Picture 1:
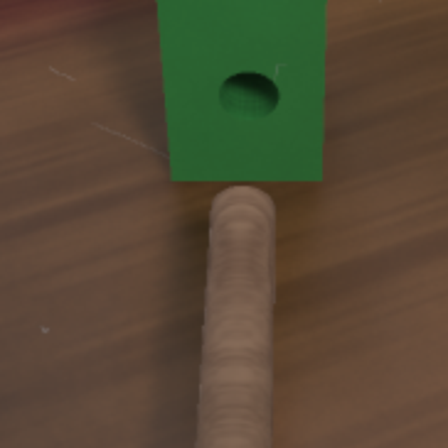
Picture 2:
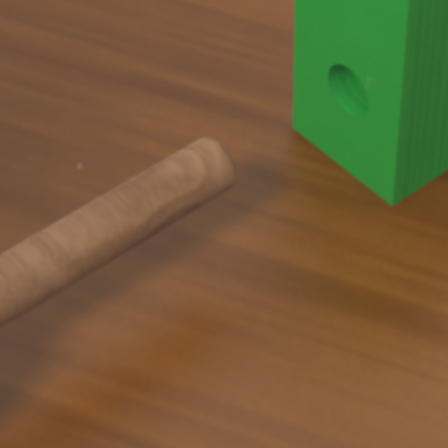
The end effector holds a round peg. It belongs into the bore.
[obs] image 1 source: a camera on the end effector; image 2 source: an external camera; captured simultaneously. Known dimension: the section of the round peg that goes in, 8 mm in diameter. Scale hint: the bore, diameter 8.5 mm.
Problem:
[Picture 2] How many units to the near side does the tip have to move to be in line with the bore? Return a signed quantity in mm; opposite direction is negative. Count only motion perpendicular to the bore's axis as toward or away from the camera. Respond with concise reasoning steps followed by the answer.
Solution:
Picture 2: tip at [220, 160], bore at [348, 90]
Picture 1: tip at [243, 205], bore at [248, 96]
Let g be the gap along the axis, d the offset away from picture 2's camera, and s the offset downward in picture 2
s ≈ -0.7 mm
In picture 2 it looks 20.0 mm out along the axis: 0.85 g + 0.52 d = 20.0
In picture 1 it looks -0.3 mm across the axis (right is positive): -0.58 d + 0.81 s = -0.3
Solving: g = 23.8 mm, d = -0.5 mm
Final answer: -0.5
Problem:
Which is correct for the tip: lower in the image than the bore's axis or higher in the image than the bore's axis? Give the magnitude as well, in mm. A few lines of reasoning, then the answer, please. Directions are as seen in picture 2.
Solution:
Tip at [220, 160], bore at [348, 90]
Gap along the axis ≈ 23.7 mm
Pushed straight in, it lands at [347, 85]
Its miss has a component of 4.9 px toward the top of the picture
Scale that way ≈ 6.9 px/mm
Offset = 4.9 / 6.9 = 0.7 mm
Final answer: higher, 0.7 mm
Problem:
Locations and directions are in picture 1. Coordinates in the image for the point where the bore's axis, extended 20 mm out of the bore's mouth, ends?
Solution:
[245, 191]
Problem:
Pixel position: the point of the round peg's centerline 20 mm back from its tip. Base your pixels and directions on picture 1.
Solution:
[238, 323]
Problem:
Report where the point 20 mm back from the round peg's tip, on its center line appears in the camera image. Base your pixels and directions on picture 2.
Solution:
[100, 231]
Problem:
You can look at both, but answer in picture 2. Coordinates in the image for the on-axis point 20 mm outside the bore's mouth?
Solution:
[242, 153]
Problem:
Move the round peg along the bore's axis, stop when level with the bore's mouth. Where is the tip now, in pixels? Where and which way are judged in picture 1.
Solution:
[247, 91]
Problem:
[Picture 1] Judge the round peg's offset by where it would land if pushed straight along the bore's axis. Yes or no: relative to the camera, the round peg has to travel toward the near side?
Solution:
No
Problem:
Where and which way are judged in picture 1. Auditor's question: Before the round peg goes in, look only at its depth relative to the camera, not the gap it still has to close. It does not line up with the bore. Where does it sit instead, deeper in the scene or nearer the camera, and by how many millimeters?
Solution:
Nearer the camera, 0.9 mm
